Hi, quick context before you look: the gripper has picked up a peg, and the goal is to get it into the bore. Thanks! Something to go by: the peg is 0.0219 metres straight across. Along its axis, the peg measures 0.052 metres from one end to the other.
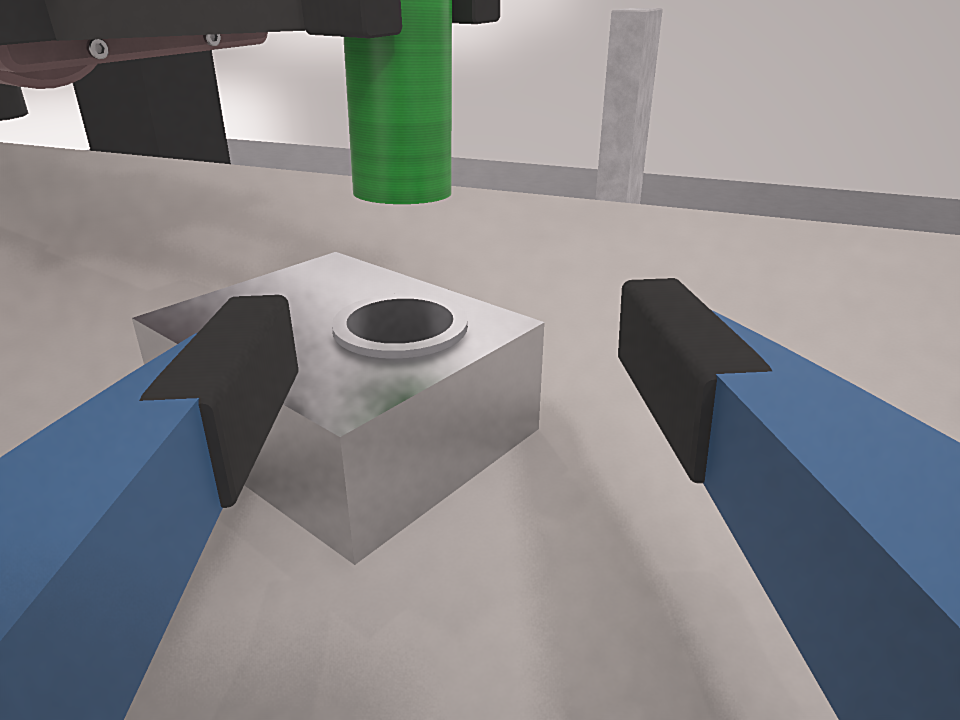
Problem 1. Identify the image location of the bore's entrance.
(400, 319)
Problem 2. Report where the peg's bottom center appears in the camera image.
(402, 192)
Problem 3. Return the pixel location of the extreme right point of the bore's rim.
(453, 317)
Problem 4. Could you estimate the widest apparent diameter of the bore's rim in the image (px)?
107
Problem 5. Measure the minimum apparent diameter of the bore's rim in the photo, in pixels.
45
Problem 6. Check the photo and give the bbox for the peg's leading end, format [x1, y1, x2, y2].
[353, 182, 451, 204]
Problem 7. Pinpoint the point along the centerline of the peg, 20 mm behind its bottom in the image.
(399, 97)
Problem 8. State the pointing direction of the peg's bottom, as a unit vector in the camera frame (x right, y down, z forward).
[-0.02, 0.90, 0.44]
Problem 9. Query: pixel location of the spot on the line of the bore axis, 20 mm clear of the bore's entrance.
(395, 229)
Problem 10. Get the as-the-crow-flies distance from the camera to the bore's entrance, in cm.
14.8 cm
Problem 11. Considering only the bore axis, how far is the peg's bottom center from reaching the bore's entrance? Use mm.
22.8 mm
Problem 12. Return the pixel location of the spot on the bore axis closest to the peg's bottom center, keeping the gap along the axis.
(394, 216)
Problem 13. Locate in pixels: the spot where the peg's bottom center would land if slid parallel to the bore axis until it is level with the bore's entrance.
(407, 287)
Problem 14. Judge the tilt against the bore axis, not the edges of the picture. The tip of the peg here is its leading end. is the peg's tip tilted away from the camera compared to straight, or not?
no
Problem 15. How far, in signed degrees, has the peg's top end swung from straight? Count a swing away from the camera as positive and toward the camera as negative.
+2°
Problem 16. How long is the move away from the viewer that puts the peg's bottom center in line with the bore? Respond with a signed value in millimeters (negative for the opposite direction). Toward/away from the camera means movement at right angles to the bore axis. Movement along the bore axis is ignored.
-18.0
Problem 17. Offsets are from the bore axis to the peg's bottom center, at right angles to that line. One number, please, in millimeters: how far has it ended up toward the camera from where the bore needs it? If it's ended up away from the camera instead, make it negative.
-18.0 mm
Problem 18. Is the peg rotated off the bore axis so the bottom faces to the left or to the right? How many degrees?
1 deg left
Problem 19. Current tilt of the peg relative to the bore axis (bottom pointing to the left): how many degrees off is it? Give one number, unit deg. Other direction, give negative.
1
